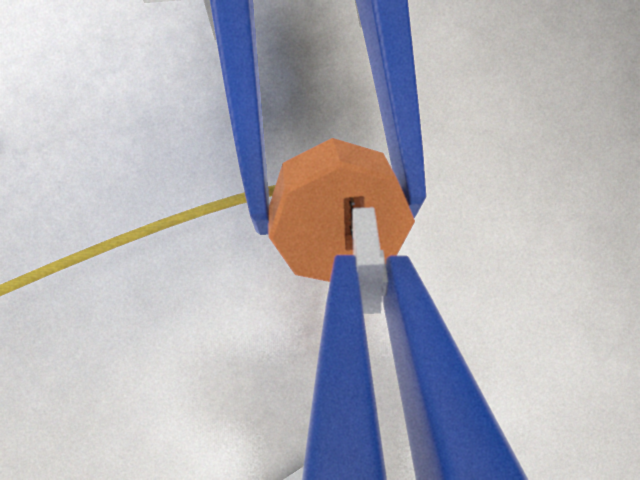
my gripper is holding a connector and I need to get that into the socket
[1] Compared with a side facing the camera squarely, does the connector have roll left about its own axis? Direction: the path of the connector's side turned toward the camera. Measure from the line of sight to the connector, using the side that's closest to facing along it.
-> No
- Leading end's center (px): (363, 231)
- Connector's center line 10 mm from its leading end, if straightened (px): (370, 254)

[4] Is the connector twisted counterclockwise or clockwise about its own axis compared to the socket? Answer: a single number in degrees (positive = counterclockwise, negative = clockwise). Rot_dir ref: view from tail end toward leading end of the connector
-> +0.9
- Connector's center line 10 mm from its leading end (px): (366, 259)
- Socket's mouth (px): (354, 224)
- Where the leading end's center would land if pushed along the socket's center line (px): (357, 215)
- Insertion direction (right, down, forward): [-0.10, -0.57, 0.81]
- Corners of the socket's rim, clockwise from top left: (343, 197), (364, 195), (364, 248), (345, 250)

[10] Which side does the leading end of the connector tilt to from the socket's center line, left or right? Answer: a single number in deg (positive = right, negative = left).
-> +8.1
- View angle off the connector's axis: 45.7°

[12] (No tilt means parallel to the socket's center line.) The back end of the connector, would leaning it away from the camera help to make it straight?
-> No
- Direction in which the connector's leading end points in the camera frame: [-0.01, -0.72, 0.69]
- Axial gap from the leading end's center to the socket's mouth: 8.5 mm

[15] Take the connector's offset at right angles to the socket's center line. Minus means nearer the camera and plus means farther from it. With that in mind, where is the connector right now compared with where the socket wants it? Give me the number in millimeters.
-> -2.6 mm

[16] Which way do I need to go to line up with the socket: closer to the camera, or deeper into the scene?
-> Deeper into the scene.

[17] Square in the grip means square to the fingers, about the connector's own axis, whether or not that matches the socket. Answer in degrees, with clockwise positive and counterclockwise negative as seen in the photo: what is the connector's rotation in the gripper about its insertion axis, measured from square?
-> -4.7°

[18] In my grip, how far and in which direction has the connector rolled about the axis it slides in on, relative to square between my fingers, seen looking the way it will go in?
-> 4.7° counterclockwise
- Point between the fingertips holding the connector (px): (369, 276)
